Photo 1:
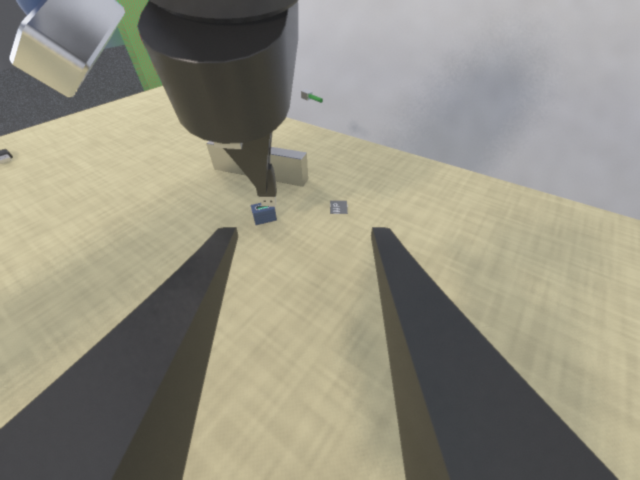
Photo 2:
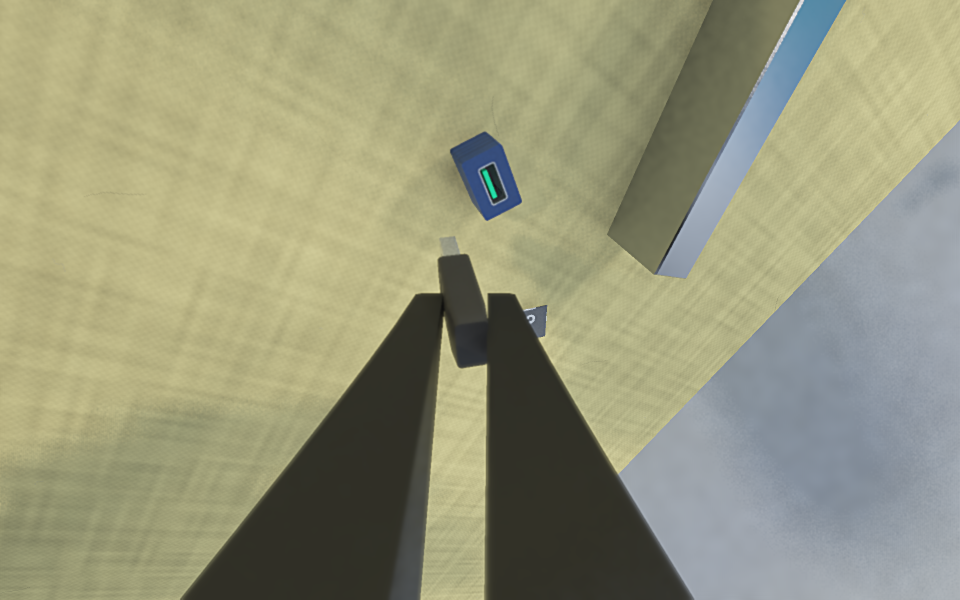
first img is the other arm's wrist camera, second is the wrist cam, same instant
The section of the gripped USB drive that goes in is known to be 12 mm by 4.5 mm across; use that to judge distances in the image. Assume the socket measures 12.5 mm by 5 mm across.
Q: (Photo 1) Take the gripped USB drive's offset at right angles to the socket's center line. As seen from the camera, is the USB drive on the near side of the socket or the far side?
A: near
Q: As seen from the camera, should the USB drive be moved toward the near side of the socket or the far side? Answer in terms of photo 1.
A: far
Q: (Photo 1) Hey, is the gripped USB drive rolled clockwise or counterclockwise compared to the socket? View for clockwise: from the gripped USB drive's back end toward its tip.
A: clockwise
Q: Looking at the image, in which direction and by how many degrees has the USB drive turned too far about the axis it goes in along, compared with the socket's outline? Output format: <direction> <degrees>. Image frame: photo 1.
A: clockwise 21
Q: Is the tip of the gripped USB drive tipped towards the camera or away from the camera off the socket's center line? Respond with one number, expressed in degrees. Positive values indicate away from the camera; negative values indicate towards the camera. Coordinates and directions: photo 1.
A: 6
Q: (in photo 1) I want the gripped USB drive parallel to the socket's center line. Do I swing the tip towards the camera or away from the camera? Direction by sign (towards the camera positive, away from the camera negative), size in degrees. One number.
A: 6
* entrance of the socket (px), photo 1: (262, 206)
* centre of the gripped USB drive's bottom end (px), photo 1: (269, 204)
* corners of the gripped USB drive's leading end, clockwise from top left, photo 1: (262, 202), (276, 202), (276, 206), (261, 206)
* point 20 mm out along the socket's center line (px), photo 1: (258, 188)
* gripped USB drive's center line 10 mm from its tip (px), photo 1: (267, 195)
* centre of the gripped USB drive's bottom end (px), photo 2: (448, 255)
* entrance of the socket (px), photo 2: (493, 184)
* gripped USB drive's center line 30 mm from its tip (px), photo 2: (465, 320)
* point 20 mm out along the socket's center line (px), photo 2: (516, 209)
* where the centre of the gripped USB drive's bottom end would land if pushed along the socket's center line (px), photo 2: (434, 228)
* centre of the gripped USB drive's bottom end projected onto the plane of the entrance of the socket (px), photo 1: (272, 220)
